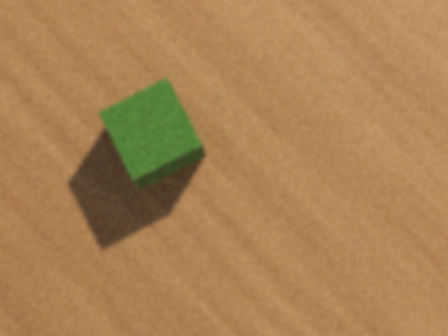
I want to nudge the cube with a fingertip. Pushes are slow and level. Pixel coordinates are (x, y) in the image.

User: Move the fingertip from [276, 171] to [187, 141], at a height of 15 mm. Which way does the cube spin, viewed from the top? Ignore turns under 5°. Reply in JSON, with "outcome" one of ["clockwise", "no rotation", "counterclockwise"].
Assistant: {"outcome": "no rotation"}
